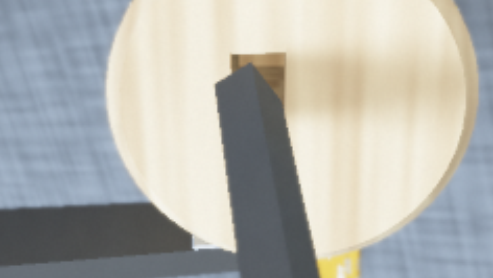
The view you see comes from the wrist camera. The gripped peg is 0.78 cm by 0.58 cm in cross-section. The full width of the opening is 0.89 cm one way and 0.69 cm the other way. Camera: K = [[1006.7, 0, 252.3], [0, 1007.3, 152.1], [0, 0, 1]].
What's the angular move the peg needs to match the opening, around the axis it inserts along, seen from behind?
31.9 degrees clockwise
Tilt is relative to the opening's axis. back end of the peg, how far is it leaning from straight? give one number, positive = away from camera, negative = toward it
+10.6°
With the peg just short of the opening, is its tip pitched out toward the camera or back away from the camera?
Out toward the camera
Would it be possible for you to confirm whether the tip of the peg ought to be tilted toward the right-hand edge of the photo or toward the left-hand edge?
It ought to be tilted toward the right-hand edge.
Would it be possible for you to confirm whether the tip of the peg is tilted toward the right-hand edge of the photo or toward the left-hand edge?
It is tilted toward the left-hand edge.
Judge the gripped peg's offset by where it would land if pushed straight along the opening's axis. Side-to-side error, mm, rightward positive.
-1.2 mm
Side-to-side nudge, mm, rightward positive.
1.2 mm
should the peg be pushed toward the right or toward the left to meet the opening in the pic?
toward the right
